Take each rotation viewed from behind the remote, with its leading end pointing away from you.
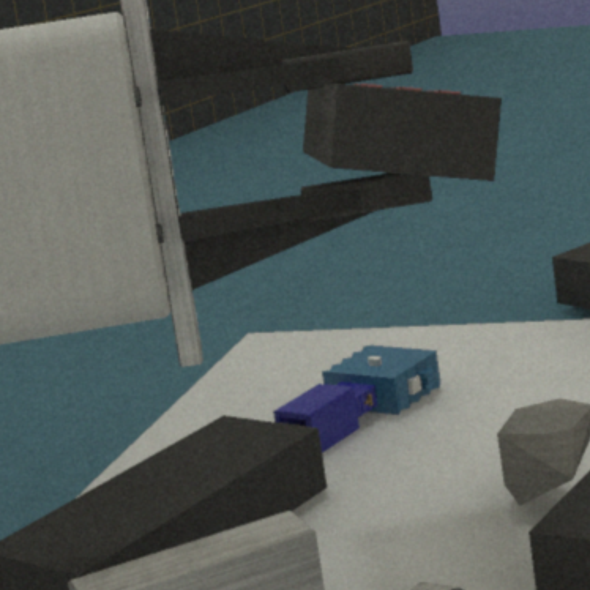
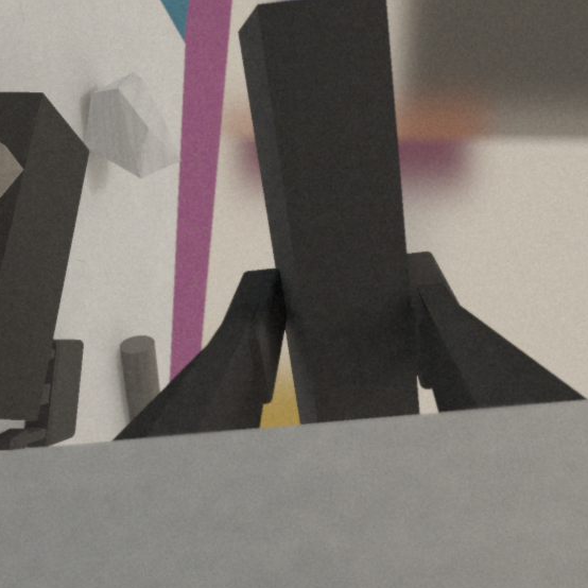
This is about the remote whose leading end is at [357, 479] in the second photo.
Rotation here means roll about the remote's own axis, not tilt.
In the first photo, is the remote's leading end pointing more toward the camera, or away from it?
toward

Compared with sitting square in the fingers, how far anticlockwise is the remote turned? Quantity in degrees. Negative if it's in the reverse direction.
13.7

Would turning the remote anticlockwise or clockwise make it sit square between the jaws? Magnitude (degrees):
clockwise, 13.7°
